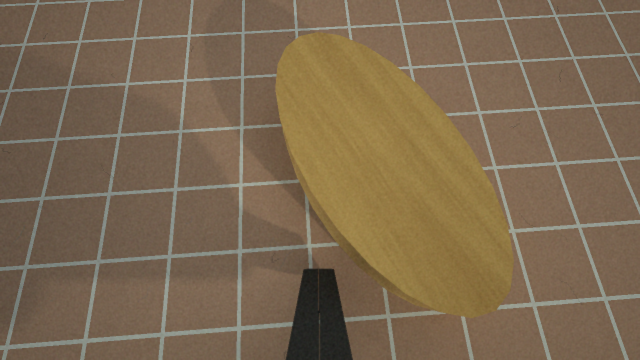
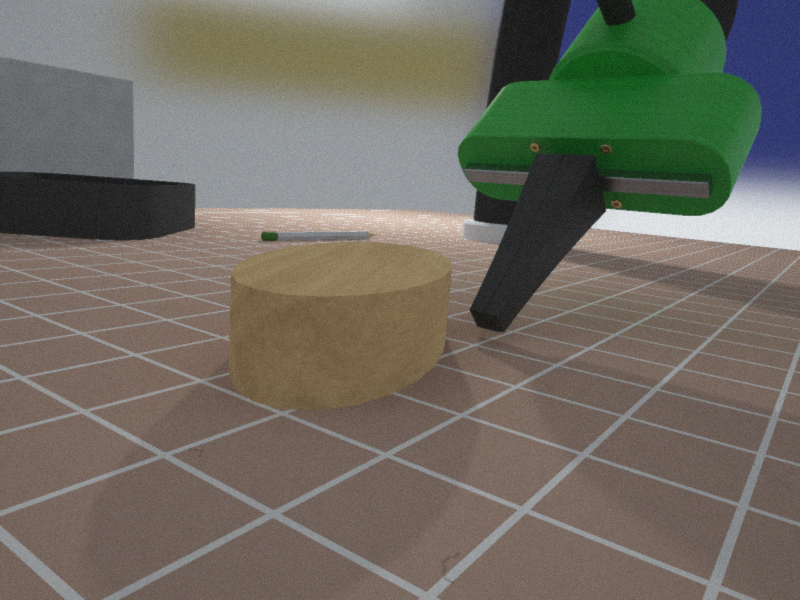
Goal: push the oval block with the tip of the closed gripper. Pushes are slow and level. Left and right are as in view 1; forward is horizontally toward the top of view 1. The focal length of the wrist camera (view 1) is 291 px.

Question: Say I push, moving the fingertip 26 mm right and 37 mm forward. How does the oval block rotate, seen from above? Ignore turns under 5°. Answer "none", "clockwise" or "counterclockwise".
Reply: counterclockwise
